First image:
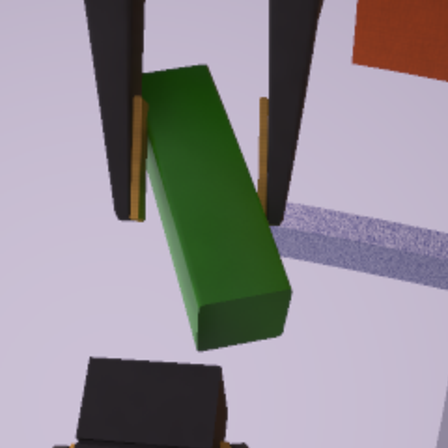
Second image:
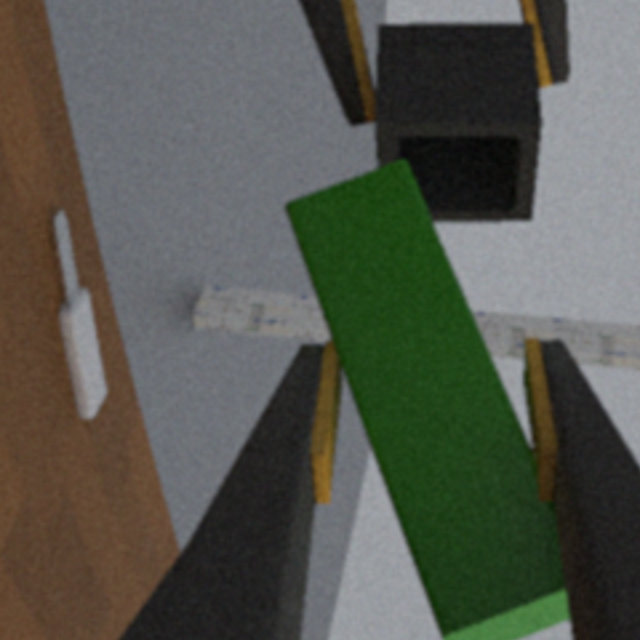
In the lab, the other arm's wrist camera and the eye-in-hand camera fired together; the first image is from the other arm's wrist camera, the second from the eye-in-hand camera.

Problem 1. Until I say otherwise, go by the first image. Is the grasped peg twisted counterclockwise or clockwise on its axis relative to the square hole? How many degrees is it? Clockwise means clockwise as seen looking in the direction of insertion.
Counterclockwise, 7°

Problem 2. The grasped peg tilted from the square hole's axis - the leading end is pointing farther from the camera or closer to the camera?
Closer

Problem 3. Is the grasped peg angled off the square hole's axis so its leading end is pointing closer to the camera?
Yes

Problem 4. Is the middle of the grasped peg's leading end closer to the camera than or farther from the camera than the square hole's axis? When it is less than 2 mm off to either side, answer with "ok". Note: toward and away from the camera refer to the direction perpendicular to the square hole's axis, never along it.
Closer

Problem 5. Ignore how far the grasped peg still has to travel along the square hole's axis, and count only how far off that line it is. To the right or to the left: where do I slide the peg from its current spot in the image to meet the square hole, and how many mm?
To the left, 17 mm

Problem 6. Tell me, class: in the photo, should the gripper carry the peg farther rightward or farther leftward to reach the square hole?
It should carry it farther leftward.

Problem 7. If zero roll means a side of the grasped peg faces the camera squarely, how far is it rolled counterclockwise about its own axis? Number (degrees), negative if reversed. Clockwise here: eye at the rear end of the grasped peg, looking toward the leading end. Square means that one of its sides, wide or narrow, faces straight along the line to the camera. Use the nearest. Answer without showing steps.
+13

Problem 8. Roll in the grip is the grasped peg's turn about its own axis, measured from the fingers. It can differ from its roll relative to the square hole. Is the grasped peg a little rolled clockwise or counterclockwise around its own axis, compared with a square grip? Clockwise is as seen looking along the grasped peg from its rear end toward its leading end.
Counterclockwise

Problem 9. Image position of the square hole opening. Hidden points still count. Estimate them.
[162, 386]

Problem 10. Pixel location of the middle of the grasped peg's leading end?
[243, 321]

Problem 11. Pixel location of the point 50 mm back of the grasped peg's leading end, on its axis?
[191, 161]

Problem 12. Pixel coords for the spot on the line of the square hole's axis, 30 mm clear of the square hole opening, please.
[177, 274]

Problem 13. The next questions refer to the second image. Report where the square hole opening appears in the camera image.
[457, 175]

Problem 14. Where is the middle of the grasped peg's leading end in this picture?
[355, 215]

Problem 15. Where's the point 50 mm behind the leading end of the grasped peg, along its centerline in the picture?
[458, 473]

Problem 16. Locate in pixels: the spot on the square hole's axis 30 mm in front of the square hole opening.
[460, 316]

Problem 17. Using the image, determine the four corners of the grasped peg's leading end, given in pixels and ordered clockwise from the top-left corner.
[282, 203], [405, 157], [421, 225], [309, 267]

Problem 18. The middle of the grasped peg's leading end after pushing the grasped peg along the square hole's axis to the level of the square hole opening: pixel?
[358, 150]

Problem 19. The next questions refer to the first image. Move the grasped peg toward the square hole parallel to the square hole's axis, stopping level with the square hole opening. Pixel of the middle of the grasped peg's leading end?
[237, 379]
